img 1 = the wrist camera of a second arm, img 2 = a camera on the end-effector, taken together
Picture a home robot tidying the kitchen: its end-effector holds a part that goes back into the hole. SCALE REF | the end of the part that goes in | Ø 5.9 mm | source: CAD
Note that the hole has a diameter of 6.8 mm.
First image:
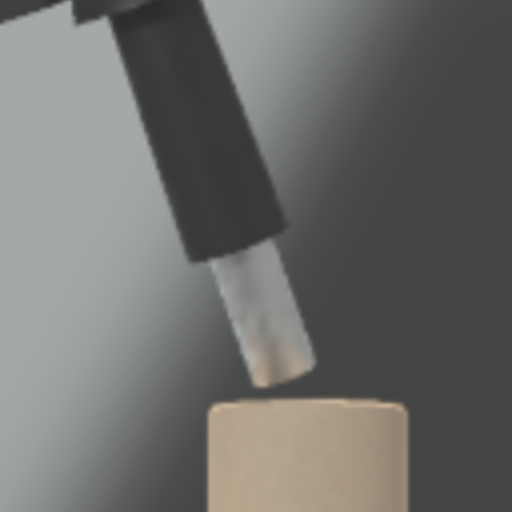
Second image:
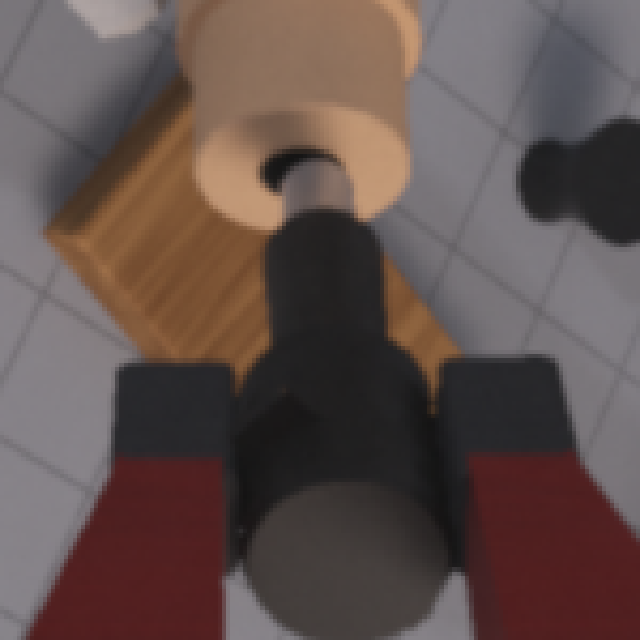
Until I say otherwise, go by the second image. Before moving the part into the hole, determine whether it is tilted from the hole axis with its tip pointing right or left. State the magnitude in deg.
left, 1.3°
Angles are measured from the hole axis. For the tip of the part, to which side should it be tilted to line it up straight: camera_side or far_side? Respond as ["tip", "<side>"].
["tip", "camera_side"]
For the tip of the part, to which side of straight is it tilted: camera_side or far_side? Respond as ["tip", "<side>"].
["tip", "far_side"]
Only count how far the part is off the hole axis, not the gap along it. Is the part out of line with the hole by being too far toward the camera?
Yes
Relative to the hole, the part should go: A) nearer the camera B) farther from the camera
B
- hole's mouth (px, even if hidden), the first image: [307, 408]
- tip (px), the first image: [285, 373]
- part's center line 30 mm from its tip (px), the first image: [169, 50]
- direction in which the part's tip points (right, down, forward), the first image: [0.33, 0.90, 0.27]
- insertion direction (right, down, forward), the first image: [0.00, 1.00, -0.05]
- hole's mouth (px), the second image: [301, 173]
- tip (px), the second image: [317, 190]
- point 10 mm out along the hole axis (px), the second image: [304, 272]
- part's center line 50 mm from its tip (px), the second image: [344, 533]
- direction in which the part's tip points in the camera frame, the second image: [0.06, -0.47, 0.88]
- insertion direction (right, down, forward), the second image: [0.04, -0.82, 0.57]
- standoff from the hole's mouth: 3.0 mm
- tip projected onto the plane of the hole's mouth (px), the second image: [316, 161]
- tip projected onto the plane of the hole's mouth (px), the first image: [285, 407]
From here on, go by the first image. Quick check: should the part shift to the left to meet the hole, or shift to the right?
It should shift to the right.
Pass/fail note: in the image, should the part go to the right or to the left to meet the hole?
To the right
